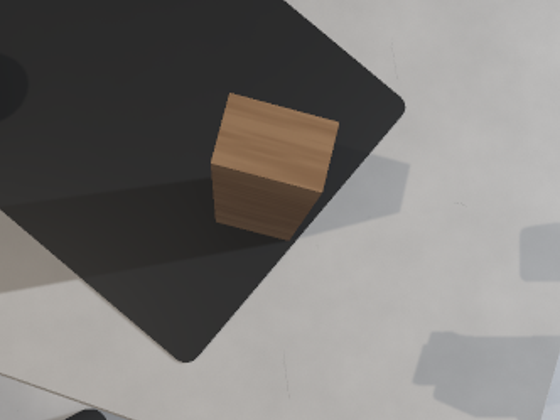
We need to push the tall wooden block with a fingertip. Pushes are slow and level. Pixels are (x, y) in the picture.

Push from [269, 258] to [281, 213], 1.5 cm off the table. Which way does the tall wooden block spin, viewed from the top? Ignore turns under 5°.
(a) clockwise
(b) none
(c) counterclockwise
c
